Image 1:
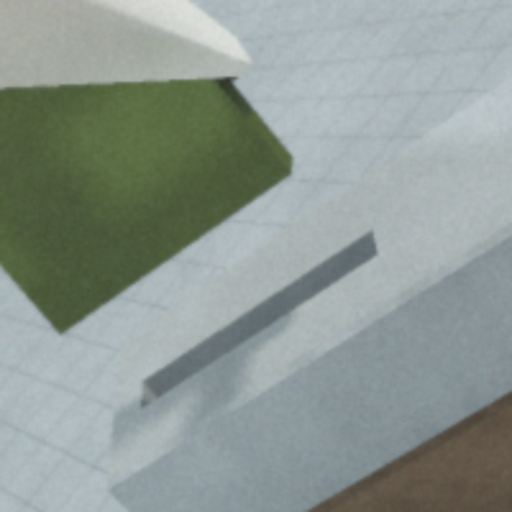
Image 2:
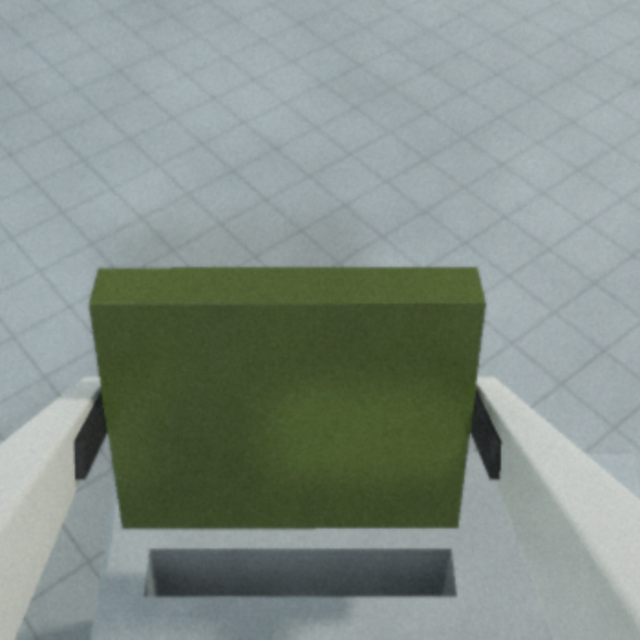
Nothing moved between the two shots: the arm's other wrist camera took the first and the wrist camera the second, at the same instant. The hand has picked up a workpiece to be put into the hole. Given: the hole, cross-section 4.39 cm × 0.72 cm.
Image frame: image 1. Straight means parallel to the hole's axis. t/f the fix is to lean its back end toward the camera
true
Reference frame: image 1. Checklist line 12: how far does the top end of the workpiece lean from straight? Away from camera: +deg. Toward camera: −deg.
9°
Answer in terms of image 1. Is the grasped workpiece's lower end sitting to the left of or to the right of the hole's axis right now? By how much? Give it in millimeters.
left, 1 mm
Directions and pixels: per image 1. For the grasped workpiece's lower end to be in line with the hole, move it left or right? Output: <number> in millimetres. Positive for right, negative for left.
1
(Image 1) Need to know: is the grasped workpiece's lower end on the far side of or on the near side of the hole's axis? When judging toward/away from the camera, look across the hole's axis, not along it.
far side
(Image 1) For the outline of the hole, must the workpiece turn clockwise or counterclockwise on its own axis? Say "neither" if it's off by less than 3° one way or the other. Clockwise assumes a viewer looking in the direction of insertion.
neither
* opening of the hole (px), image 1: (254, 321)
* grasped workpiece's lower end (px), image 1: (175, 249)
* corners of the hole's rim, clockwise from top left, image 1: (142, 380), (372, 229), (377, 254), (140, 409)
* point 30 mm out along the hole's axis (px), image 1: (123, 183)
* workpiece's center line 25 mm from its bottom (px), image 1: (65, 118)
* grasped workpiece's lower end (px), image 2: (290, 509)
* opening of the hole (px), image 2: (300, 572)
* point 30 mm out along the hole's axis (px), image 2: (300, 455)
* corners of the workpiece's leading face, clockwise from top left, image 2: (129, 490), (451, 489), (458, 529), (122, 530)
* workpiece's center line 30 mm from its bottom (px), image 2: (288, 335)
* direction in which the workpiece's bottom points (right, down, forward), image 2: [0.00, 0.83, 0.55]
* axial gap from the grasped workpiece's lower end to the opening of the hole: 17 mm
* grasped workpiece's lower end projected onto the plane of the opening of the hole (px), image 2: (291, 570)
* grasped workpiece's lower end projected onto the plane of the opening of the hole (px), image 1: (247, 324)
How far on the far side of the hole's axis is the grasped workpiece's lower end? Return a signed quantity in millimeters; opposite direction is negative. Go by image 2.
0
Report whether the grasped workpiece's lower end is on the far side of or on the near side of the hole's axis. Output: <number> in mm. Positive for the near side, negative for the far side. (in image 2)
0
